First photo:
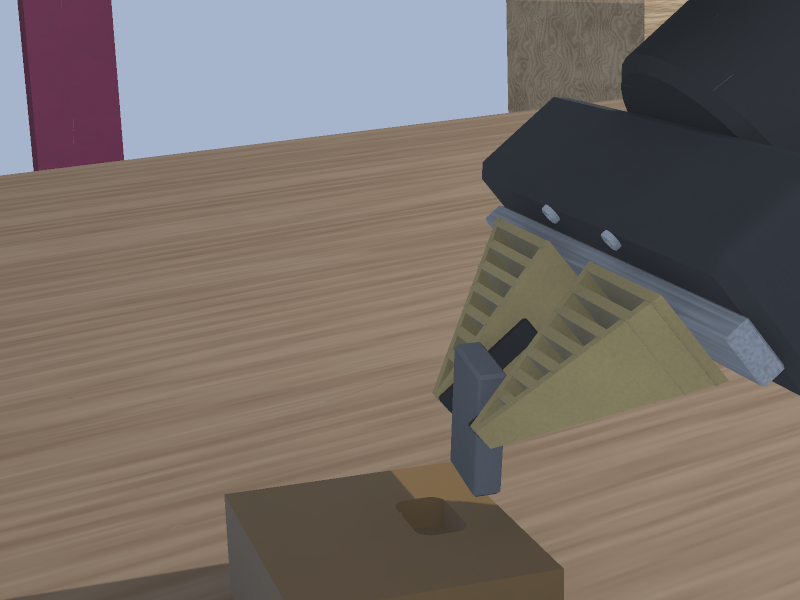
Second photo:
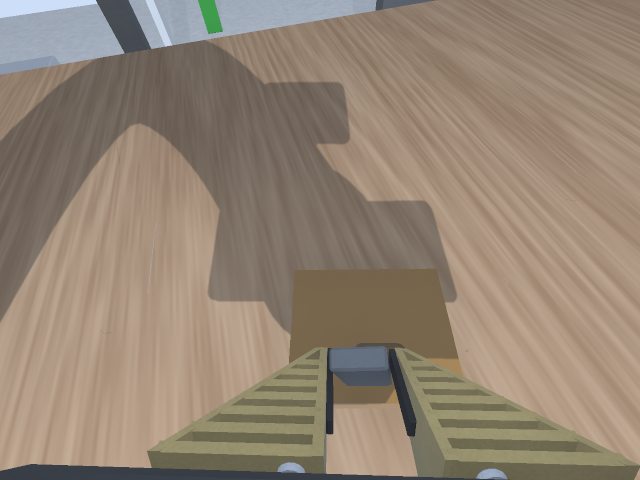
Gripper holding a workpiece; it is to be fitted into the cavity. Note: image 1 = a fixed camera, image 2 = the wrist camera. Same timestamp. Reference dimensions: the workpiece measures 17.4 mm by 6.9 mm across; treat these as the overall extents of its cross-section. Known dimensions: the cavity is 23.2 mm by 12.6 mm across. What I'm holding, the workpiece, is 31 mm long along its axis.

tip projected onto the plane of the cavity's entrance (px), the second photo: [365, 380]
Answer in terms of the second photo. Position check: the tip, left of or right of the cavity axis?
left
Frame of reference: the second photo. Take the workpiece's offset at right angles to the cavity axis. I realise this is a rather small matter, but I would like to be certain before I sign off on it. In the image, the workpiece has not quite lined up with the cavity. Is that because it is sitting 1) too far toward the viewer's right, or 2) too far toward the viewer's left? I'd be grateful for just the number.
2
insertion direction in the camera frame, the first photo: [0.04, 0.97, 0.24]
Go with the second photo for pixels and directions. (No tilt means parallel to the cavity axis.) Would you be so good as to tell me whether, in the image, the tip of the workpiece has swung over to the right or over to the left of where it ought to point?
It has swung 11° over to the right.
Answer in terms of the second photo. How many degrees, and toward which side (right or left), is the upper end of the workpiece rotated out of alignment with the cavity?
11° to the left
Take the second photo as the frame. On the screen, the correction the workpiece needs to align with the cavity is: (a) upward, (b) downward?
(a) upward
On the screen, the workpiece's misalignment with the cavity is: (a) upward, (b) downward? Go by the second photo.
(b) downward
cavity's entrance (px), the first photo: [430, 515]
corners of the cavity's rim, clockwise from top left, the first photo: [390, 502], [439, 495], [472, 529], [420, 537]
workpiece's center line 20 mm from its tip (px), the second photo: [362, 365]
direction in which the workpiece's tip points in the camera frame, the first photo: [-0.02, 0.91, 0.42]
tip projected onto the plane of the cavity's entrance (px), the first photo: [475, 520]
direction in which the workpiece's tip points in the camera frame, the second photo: [0.24, 0.55, 0.80]
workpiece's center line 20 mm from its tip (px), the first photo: [478, 402]
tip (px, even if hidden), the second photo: [368, 376]
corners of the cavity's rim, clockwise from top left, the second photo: [352, 343], [405, 343], [410, 374], [354, 373]
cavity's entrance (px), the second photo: [380, 358]
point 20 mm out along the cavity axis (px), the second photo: [387, 346]
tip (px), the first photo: [474, 477]
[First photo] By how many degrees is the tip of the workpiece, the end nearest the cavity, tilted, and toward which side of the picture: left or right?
3° to the left
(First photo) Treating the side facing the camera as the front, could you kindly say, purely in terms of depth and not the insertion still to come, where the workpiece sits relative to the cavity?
In front of it
